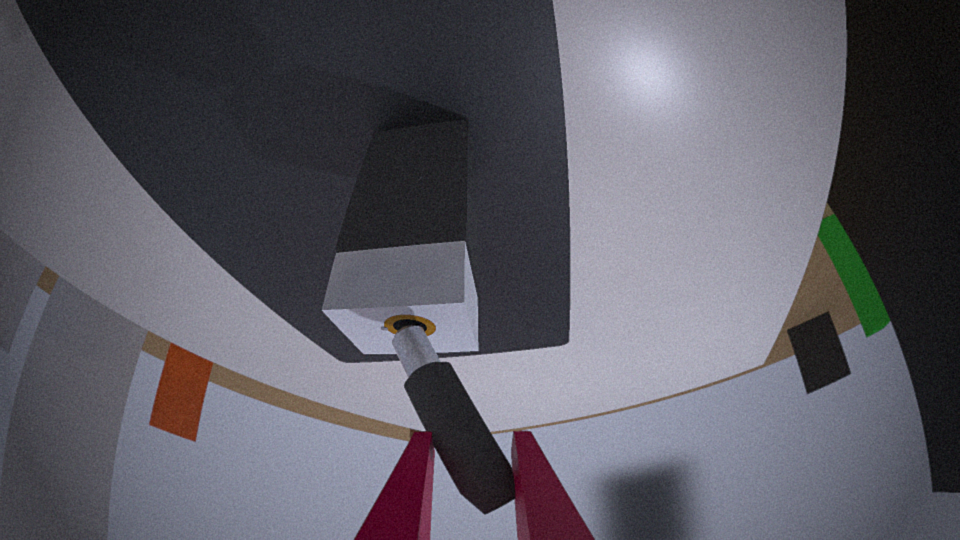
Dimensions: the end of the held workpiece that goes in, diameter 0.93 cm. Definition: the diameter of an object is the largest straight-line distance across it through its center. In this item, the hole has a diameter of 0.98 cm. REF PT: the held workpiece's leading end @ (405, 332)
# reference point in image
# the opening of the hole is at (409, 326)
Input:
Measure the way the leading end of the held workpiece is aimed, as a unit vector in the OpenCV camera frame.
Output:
[-0.49, -0.70, 0.52]
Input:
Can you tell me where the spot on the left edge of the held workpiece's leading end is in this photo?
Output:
(394, 336)
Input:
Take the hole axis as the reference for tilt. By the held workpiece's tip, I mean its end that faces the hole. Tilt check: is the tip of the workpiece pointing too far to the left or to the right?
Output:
left
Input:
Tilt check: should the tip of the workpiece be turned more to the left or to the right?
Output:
right
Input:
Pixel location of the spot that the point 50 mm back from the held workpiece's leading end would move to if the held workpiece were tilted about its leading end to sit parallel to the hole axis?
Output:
(394, 526)
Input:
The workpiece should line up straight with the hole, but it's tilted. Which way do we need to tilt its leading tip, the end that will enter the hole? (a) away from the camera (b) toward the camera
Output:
b
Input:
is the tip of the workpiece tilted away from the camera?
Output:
yes
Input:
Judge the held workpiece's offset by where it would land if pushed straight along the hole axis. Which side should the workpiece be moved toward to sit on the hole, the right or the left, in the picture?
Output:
right
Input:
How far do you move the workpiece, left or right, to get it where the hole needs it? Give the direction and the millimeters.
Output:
1.0 mm right
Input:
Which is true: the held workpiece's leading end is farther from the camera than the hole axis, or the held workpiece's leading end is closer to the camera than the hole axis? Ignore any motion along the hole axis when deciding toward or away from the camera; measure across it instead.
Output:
closer
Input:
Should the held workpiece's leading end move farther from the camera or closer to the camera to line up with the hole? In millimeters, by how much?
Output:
farther, 3.3 mm
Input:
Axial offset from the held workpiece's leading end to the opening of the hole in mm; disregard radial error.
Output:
3.4 mm
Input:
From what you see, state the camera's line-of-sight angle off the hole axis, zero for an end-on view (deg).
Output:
64 deg
